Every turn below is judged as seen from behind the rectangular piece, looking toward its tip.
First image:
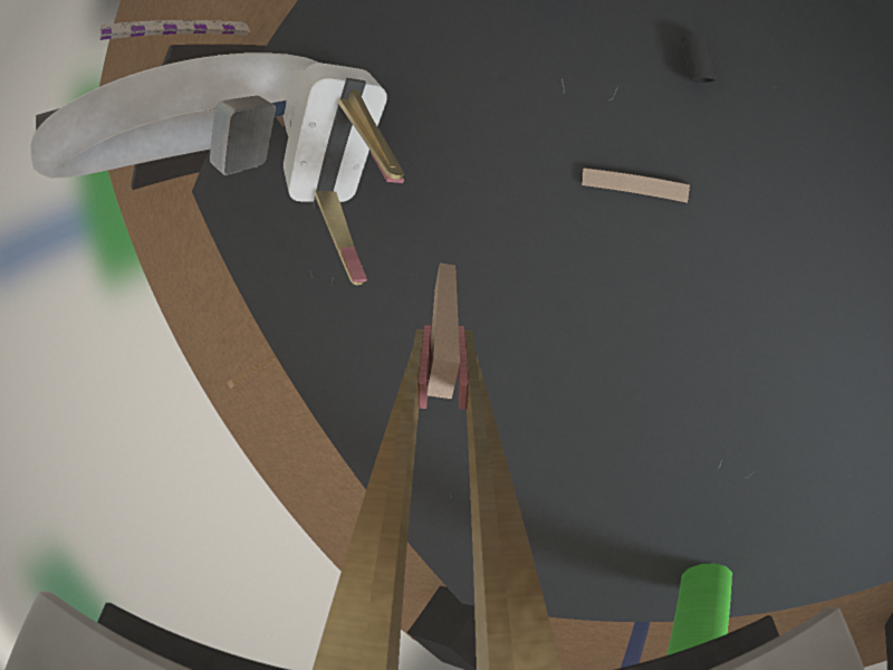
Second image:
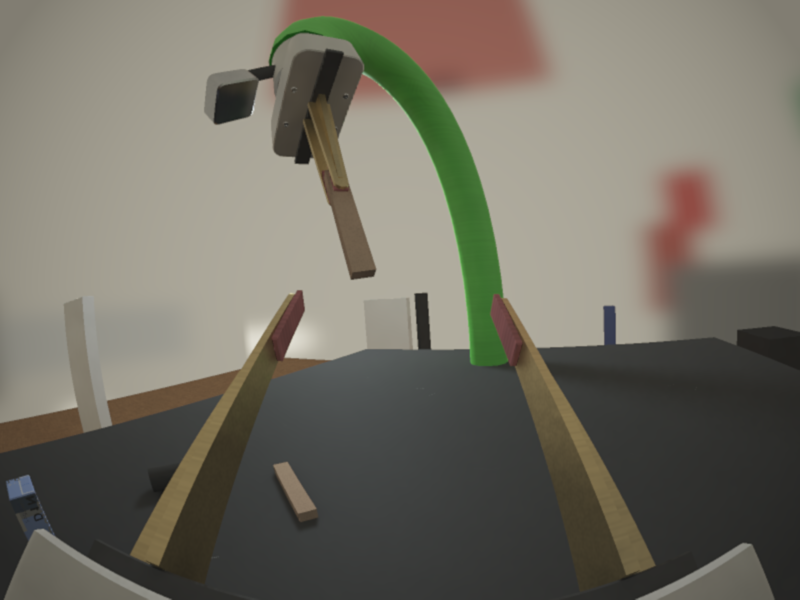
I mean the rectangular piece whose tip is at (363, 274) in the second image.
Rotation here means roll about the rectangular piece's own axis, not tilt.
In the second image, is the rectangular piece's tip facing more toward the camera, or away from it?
toward
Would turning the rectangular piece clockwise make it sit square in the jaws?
no
